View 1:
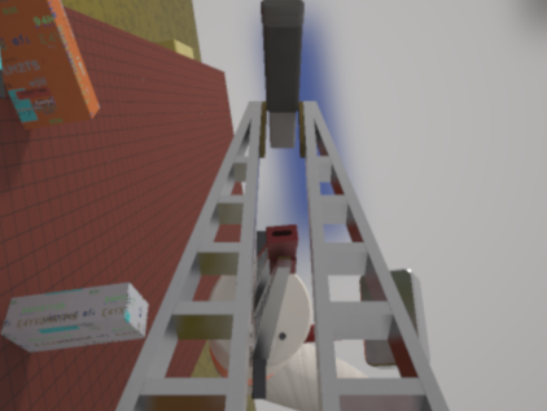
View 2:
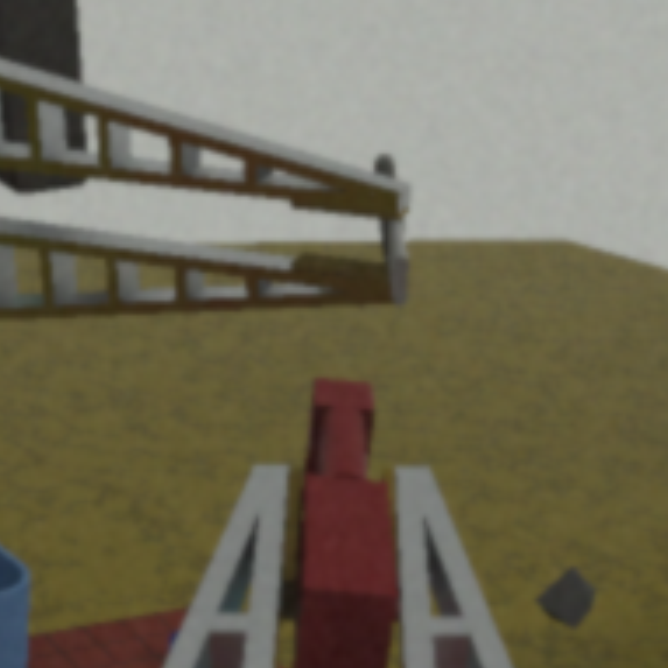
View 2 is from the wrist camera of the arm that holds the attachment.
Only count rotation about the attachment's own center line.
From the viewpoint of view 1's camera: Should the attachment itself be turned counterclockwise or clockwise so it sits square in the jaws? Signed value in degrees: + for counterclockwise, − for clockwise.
-5
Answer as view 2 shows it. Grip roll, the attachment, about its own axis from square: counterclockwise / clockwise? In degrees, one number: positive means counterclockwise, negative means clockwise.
-5
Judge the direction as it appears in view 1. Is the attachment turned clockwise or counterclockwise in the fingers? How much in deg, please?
5° counterclockwise
